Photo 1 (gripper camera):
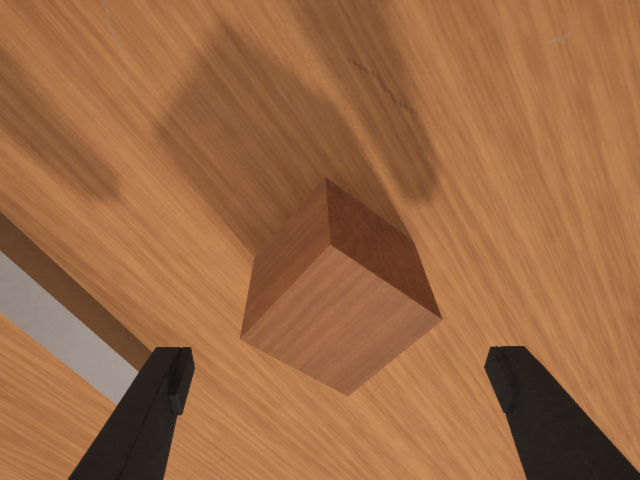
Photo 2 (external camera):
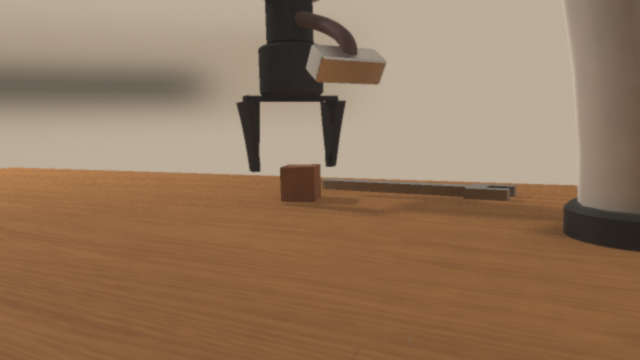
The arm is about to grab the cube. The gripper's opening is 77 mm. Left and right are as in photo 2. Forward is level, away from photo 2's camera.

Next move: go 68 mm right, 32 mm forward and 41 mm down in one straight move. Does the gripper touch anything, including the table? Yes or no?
Yes
